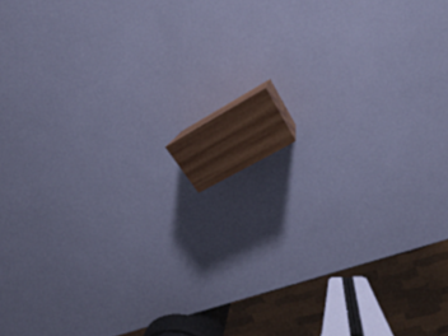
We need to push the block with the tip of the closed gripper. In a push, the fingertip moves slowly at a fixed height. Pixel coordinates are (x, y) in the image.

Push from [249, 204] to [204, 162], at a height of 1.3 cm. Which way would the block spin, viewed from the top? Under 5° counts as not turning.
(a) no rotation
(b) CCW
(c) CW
c
